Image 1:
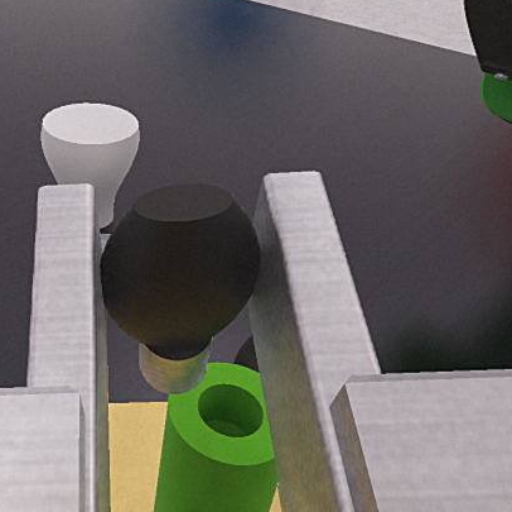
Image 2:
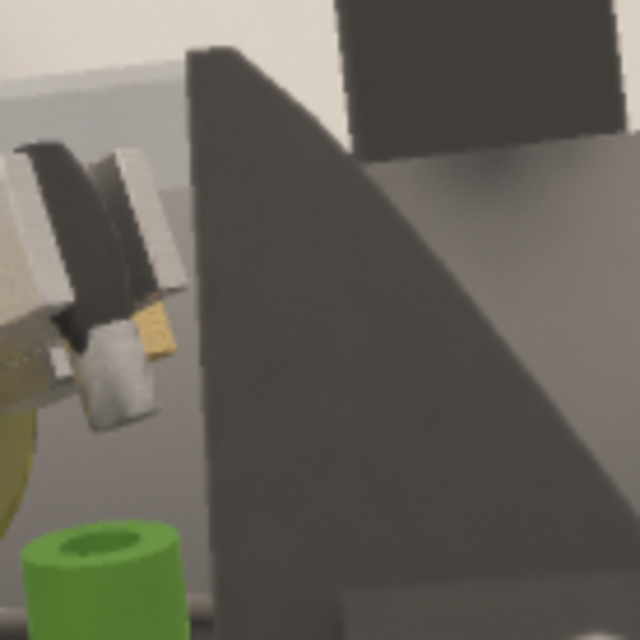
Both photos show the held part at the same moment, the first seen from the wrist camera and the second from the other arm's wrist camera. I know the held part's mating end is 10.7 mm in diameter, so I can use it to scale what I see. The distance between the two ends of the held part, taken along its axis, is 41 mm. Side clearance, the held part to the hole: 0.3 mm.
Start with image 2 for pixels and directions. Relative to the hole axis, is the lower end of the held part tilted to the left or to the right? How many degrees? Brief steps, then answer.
Lower end at [127, 421]
30 mm back along its center line: [63, 220]
If it were straight, that would be at [104, 208]
The difference has a component of 42.1 px to the left
At about 7.05 px/mm, that's 42.1 / 7.05 = 6.0 mm
Its top leans asin(6.0 / 30) = 12° that way, so its lower end points to the right
Final answer: Right, 12°
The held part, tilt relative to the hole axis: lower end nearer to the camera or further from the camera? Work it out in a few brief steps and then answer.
If it were straight, the held part would be seen about 78° from end-on
It's seen about 95° from end-on
Its top leans 95 - 78 = 17° further from the camera, so its lower end points nearer to the camera
Final answer: Nearer
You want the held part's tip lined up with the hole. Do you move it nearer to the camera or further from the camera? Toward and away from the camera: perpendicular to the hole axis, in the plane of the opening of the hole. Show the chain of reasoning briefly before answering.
Image 2: lower end at [127, 421], hole at [100, 543]
Image 1: lower end at [173, 362], hole at [230, 409]
Let g be the gap along the axis, d the offset away from image 2's camera, and s the offset to the right in image 2
s ≈ 5.6 mm
In image 2 it looks 15.7 mm out along the axis: 0.97 g + 0.25 d = 15.7
In image 1 it looks 4.4 mm out along the axis: 0.66 g - 0.65 d + 0.38 s = 4.4
Solving: g = 13.5 mm, d = 10.3 mm
Final answer: Nearer
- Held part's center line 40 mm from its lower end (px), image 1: [182, 209]
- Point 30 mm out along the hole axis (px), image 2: [75, 321]
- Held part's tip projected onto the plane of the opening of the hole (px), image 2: [138, 518]
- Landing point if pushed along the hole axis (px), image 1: [165, 418]
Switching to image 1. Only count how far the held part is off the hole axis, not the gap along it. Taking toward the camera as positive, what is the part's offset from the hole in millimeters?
5.2 mm
